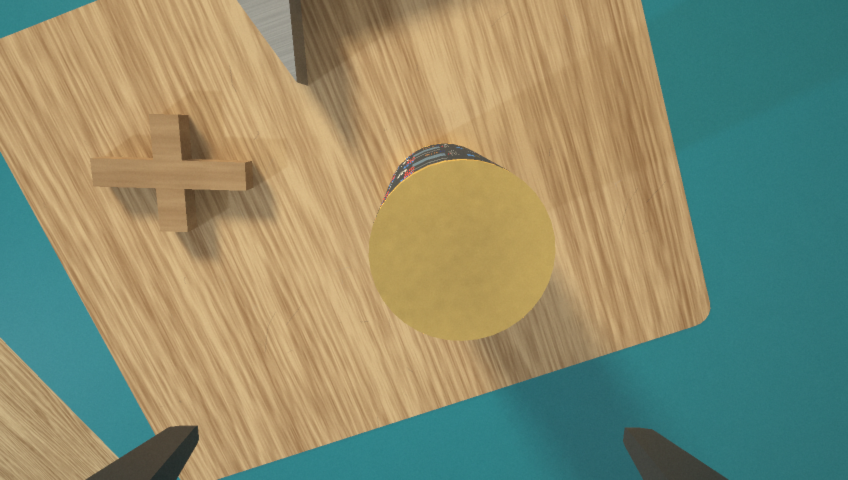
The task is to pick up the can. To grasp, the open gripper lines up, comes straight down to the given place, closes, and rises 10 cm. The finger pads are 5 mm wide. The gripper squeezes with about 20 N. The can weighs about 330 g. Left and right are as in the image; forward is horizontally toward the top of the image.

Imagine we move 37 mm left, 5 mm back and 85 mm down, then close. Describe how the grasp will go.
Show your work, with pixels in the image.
Open fingertips: (196, 317) and (451, 320)
Their height above the table: 98 mm
Way in: a finger hits the can at (462, 340).
Answer: A finger hits the can on the way in.

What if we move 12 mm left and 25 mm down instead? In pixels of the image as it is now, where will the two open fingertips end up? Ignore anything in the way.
(194, 380) and (550, 383)

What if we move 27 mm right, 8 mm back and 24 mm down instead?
(326, 404) and (676, 406)

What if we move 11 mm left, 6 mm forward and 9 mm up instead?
(127, 432) and (592, 434)

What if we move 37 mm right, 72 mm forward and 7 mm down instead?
(343, 129) and (800, 136)
